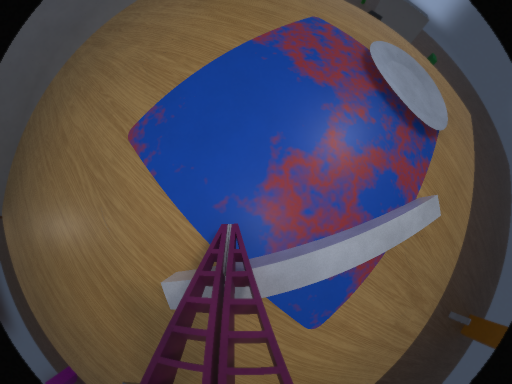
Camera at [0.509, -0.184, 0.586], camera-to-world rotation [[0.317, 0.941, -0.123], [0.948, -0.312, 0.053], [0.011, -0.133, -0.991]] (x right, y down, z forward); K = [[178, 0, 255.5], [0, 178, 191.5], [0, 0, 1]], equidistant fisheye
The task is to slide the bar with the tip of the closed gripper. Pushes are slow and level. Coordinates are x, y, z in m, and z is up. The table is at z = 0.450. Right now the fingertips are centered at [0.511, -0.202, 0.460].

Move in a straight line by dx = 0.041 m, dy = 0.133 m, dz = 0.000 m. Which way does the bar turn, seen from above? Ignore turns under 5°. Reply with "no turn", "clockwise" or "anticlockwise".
no turn
